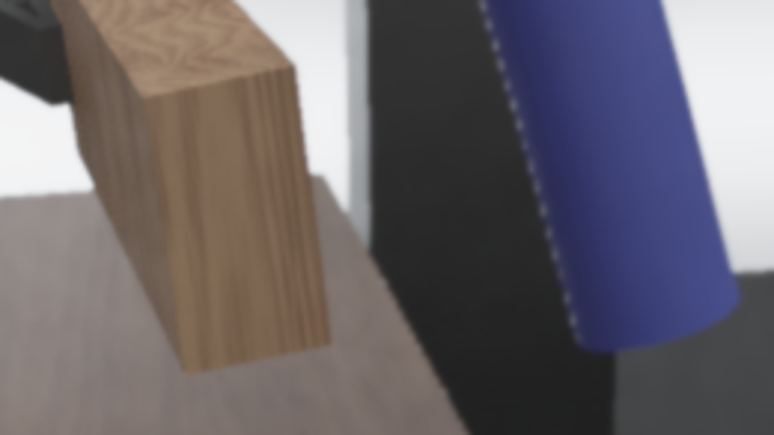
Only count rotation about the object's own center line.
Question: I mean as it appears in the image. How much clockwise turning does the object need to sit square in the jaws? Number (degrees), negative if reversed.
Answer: 0
